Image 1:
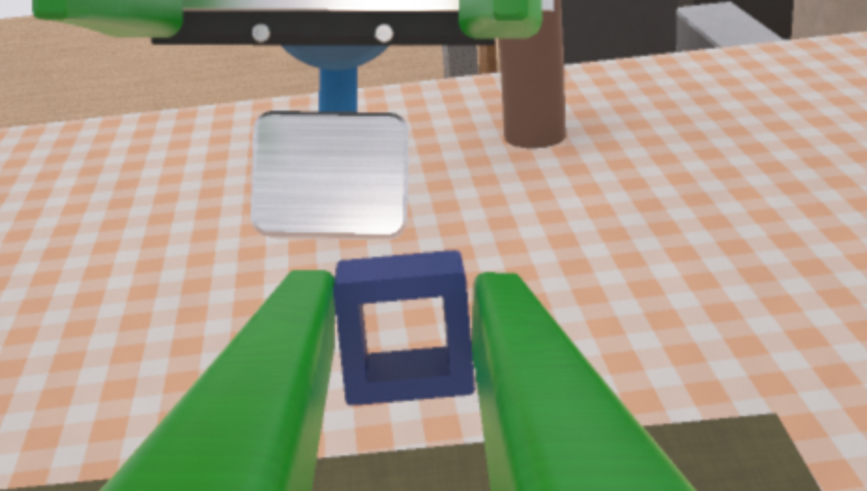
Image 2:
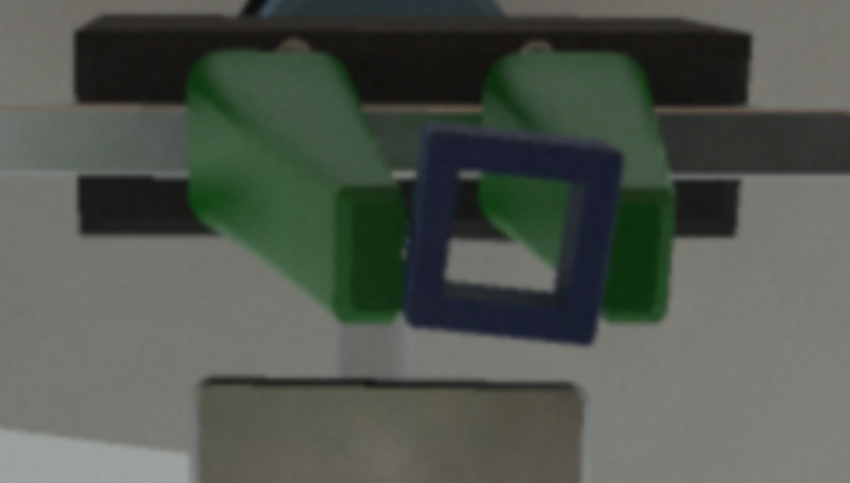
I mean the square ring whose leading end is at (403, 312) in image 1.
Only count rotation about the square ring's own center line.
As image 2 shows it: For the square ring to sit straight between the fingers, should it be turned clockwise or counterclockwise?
Counterclockwise
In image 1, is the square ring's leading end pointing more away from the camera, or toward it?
Away
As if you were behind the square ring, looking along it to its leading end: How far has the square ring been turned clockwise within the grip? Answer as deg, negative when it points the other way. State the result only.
-6
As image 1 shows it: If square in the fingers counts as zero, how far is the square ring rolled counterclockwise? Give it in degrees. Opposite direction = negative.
6
